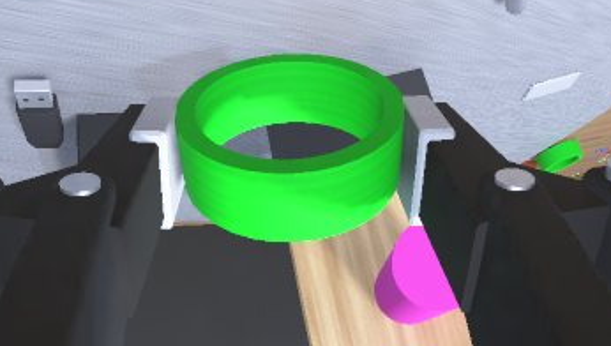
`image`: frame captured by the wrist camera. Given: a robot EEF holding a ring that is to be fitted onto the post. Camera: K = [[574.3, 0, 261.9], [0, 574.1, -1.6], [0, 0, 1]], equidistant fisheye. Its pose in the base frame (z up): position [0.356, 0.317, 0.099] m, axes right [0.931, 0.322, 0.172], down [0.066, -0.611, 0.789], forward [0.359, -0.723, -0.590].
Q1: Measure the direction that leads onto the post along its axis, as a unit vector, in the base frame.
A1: [0.43, -0.90, 0.00]

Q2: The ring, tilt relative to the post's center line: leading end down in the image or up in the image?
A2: Down

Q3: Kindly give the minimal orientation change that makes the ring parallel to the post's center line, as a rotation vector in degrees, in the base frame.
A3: [30, 14, 8]

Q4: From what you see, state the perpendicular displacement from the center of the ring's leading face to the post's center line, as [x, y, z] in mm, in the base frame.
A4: [27.6, 13.0, 15.1]

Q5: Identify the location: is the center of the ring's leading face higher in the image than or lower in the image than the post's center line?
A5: Higher

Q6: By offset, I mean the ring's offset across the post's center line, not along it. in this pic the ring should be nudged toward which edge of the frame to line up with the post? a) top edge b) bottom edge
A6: b

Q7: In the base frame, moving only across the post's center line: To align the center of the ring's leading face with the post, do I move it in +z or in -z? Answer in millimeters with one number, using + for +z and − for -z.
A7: 15.1

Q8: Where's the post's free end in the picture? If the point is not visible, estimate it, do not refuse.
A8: (442, 261)

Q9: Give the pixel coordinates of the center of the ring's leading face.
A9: (291, 169)

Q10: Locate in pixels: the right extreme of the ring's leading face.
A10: (398, 165)

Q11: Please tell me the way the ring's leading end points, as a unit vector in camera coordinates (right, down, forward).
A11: [0.06, 0.94, 0.34]

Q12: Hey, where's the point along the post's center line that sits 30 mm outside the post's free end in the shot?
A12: (470, 235)

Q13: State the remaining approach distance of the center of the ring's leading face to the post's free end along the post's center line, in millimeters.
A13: Unclear from nearly end-on: roughly 45 to 60 mm. A side view would settle it.

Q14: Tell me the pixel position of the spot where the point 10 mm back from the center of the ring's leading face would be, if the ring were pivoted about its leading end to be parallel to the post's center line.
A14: (287, 147)

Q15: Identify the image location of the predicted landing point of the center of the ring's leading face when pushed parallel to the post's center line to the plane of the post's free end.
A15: (304, 233)

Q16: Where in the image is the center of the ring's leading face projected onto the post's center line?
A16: (497, 209)
